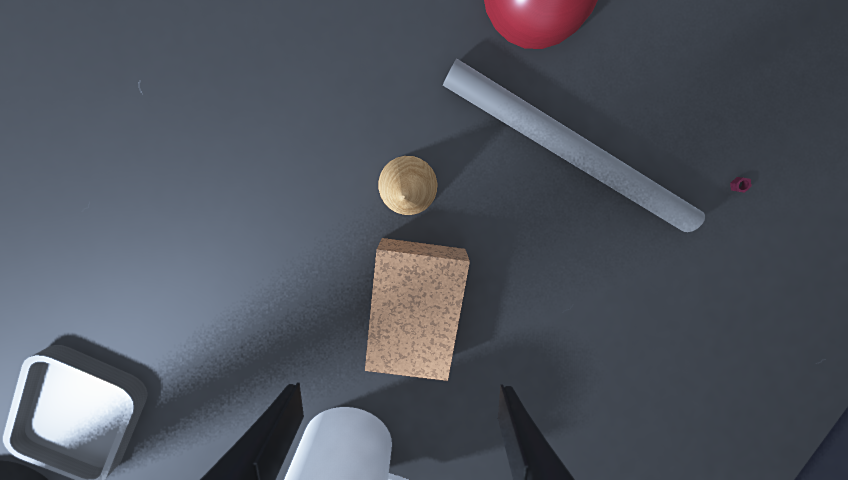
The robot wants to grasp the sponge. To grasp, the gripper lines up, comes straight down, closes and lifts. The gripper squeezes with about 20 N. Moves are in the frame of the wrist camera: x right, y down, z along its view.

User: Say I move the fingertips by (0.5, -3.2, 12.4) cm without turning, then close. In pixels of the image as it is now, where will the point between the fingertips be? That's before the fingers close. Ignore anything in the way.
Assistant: (419, 277)

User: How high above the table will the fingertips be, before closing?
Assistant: 0.9 cm

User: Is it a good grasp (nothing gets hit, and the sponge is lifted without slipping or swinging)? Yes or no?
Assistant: Yes
